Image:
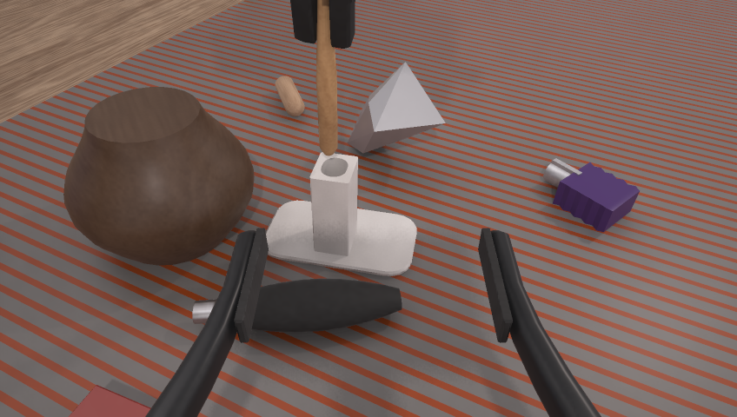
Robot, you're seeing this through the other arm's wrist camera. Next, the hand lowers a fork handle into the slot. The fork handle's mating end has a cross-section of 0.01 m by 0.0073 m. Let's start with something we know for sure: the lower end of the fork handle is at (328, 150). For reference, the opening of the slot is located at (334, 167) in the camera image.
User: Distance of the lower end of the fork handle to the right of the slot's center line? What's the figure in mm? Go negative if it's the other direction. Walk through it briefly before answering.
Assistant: Leading end at (328, 150), slot at (334, 167)
Gap along the axis ≈ 7.0 mm
Pushed straight in, it lands at (329, 164)
Its miss has a component of 5.3 px to the left
Scale that way ≈ 2.43 px/mm
Offset = 5.3 / 2.43 = 2.2 mm
=> -2.2
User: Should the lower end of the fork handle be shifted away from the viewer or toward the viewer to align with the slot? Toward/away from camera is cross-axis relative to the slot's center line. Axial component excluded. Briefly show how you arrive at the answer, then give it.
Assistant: Leading end at (328, 150), slot at (334, 167)
Gap along the axis ≈ 7.0 mm
Pushed straight in, it lands at (329, 164)
Its miss has a component of 2.5 px away from the viewer
Scale that way ≈ 1.43 px/mm
Offset = 2.5 / 1.43 = 1.7 mm
=> Toward
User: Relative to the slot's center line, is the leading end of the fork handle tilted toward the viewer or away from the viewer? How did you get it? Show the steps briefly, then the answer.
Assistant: If it were straight, the fork handle would be seen about 56° from end-on
It's seen about 45° from end-on
Its back end leans 56 - 45 = 11° toward the viewer, so its leading end points away from the viewer
=> Away
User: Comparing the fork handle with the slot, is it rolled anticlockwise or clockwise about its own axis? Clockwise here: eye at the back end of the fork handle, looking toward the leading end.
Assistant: Anticlockwise
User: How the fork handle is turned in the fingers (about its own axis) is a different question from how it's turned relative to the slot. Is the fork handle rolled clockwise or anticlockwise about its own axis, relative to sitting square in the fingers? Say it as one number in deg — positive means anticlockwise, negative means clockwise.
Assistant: 14
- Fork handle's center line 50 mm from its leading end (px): (325, 42)
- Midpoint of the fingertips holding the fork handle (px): (325, 39)
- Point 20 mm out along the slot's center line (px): (333, 125)
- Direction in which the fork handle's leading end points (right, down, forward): [-0.04, 0.63, 0.78]
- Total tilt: 10°
